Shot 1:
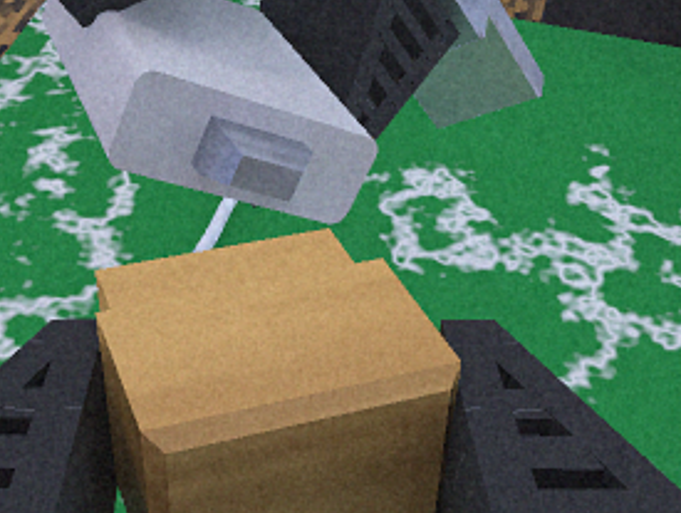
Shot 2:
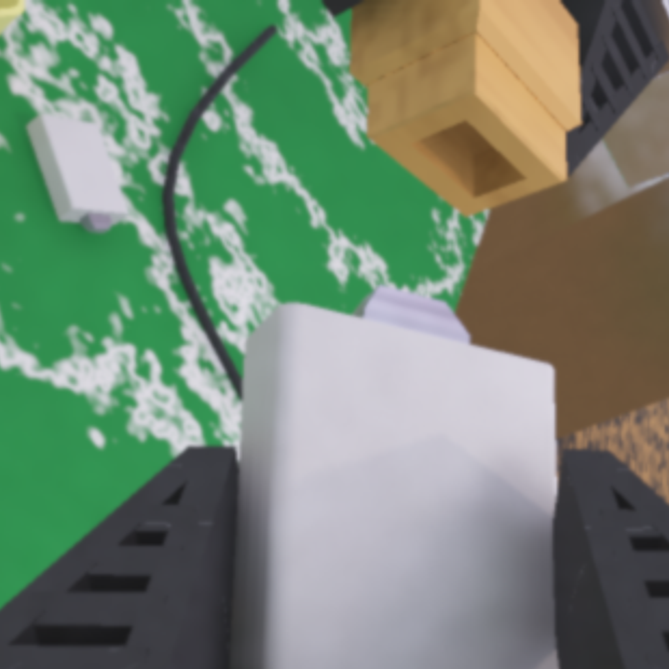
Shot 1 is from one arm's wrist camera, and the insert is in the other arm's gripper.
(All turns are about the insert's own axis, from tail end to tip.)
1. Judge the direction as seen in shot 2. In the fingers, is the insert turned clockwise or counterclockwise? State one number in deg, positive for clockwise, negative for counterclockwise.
28

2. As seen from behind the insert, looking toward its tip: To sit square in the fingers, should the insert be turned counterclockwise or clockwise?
counterclockwise

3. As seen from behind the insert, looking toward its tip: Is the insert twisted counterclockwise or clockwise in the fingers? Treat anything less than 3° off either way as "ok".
clockwise
